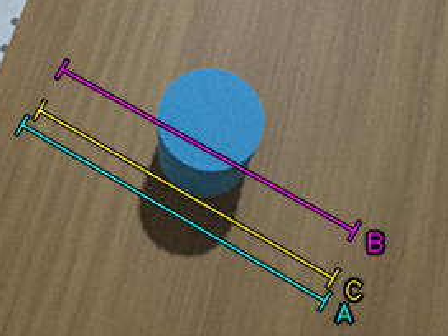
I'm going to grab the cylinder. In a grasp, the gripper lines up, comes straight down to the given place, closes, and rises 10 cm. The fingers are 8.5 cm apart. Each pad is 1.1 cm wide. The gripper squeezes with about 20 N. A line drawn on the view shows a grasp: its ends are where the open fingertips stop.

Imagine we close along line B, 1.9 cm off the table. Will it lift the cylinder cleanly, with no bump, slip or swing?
Yes
